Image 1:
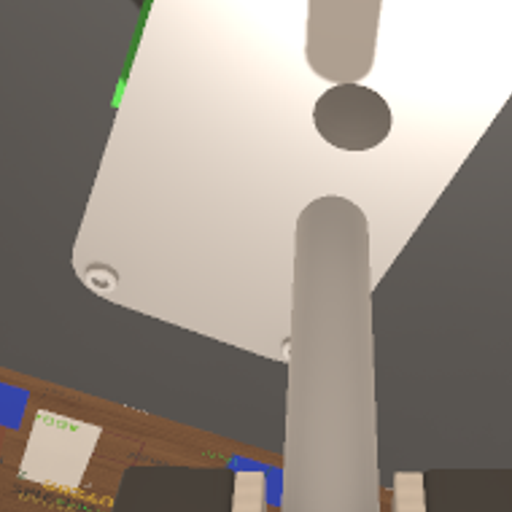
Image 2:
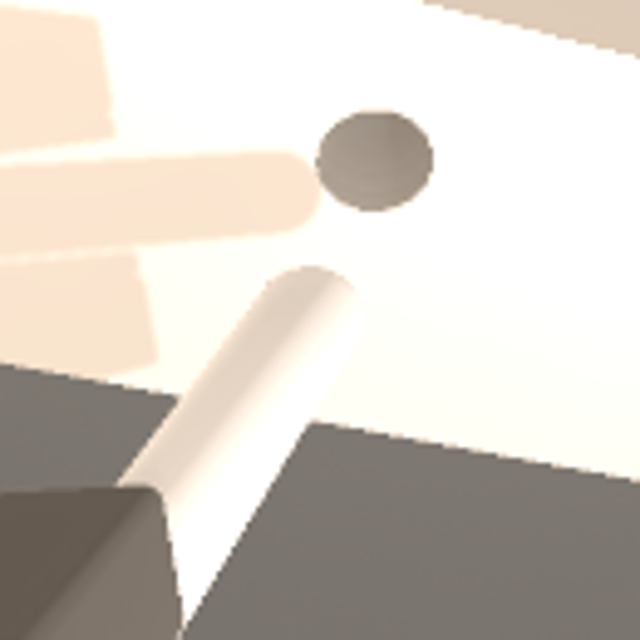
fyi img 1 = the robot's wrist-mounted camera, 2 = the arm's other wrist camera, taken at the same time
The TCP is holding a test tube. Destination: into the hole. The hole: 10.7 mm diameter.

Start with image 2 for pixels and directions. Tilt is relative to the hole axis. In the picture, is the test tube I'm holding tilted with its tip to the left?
No
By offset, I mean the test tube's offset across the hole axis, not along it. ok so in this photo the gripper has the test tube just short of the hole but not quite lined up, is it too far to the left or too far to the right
too far to the left
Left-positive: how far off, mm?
2.5 mm
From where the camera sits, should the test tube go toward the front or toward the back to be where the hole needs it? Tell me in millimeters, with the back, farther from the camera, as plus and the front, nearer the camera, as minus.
-1.5 mm
